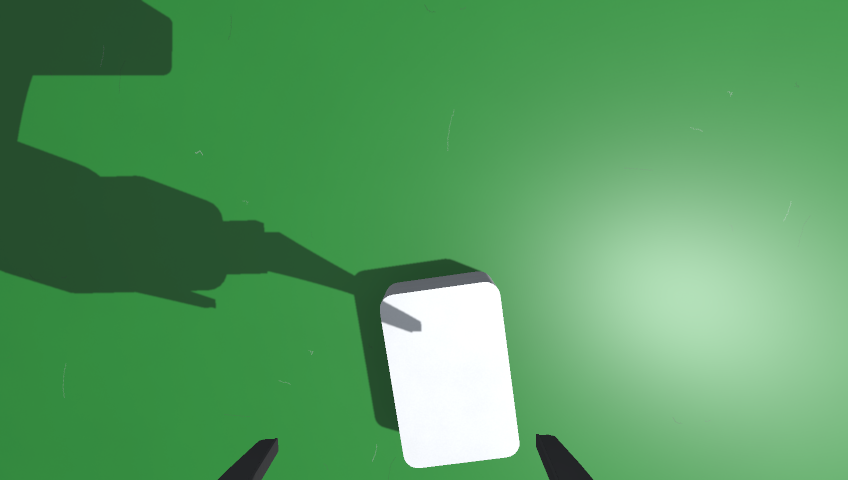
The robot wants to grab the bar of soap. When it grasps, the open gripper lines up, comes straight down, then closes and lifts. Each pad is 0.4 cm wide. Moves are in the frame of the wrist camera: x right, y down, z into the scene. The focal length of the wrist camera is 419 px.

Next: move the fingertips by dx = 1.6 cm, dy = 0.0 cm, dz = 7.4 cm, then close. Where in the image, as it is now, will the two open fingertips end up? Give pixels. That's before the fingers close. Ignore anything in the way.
(365, 369) and (527, 366)

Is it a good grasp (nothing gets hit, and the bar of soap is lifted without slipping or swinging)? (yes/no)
yes

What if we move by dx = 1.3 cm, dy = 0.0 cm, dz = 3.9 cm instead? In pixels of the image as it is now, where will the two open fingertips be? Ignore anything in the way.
(346, 396) and (543, 392)

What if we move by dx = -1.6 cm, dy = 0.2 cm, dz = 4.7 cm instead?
(279, 395) and (467, 391)
